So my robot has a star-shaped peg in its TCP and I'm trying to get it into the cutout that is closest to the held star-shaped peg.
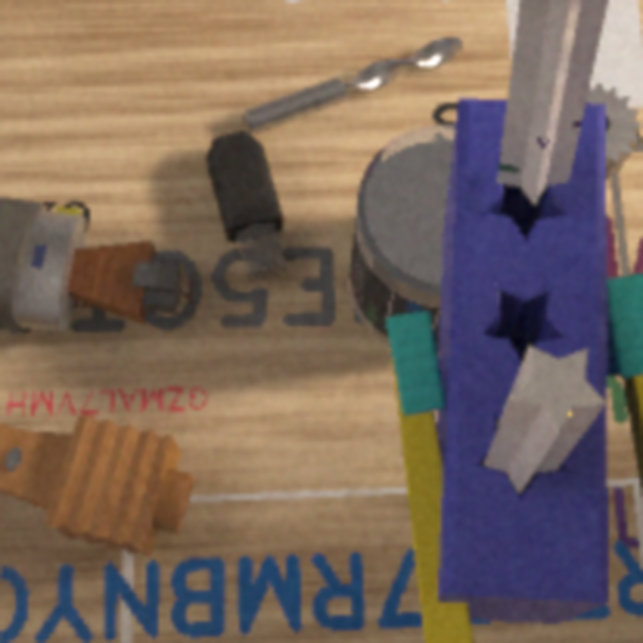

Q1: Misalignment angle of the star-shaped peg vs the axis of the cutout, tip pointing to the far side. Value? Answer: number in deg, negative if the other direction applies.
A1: -8
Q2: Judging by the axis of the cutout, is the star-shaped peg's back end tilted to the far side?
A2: Yes
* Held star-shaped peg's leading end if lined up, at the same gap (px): (529, 188)
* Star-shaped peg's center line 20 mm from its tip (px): (546, 89)
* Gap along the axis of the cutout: 4.3 mm
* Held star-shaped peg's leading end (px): (532, 173)
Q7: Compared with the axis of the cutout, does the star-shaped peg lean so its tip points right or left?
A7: Right
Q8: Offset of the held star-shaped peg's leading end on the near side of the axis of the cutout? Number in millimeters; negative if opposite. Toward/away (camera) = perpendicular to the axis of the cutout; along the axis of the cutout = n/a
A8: -2.6
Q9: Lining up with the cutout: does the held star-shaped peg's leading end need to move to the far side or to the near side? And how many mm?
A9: 2.6 mm to the near side
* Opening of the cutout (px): (525, 200)
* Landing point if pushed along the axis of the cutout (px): (528, 185)
